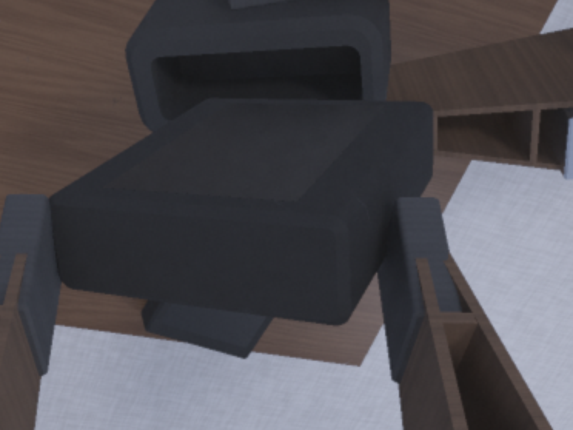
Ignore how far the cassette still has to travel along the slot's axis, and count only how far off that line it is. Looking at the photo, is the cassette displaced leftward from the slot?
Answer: No
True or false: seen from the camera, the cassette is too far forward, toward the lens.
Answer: True
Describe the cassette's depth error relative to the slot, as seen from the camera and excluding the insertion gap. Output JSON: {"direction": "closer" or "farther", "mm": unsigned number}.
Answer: {"direction": "closer", "mm": 6.8}
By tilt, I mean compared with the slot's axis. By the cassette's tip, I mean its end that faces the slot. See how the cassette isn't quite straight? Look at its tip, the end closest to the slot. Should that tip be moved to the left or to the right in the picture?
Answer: Left
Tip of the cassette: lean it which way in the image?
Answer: Left
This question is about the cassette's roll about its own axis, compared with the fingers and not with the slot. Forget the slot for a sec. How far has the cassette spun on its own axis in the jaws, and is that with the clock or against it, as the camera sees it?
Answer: 6 degrees against the clock
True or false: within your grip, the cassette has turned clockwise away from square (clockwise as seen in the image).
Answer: False
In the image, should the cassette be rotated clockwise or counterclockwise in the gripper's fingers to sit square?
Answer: clockwise
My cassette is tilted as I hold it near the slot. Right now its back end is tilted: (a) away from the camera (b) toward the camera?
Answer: b
